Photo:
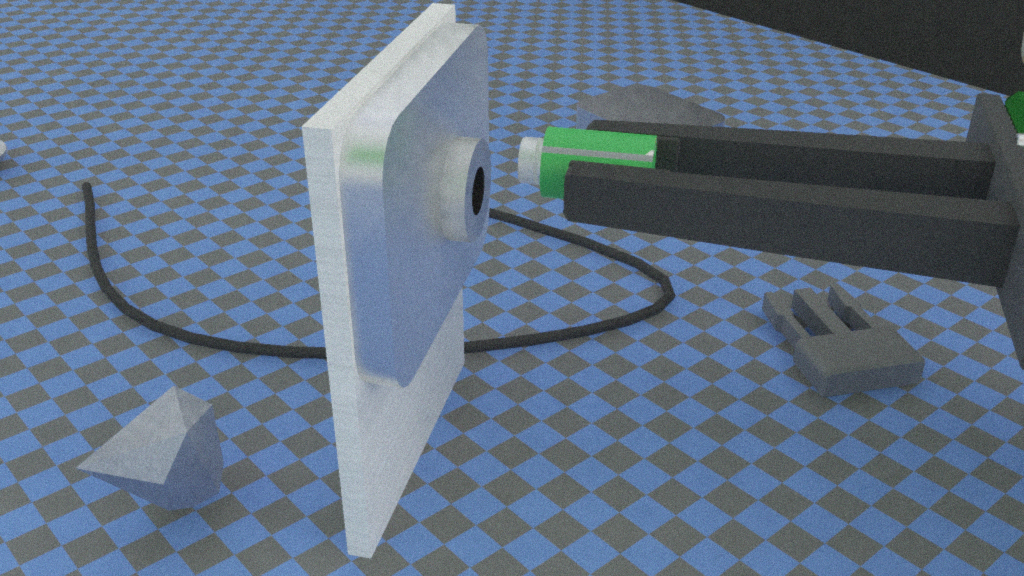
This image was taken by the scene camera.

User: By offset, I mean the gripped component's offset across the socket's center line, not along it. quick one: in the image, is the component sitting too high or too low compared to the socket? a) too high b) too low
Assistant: a
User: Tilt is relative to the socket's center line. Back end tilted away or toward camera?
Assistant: away
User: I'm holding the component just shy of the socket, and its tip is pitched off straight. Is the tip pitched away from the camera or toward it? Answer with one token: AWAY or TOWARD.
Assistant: TOWARD
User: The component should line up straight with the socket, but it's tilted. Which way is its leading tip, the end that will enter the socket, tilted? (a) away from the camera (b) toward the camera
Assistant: b
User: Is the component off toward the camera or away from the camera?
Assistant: away from the camera
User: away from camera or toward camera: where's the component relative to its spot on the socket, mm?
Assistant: away from camera, 2.0 mm
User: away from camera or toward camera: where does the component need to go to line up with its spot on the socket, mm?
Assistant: toward camera, 2.0 mm
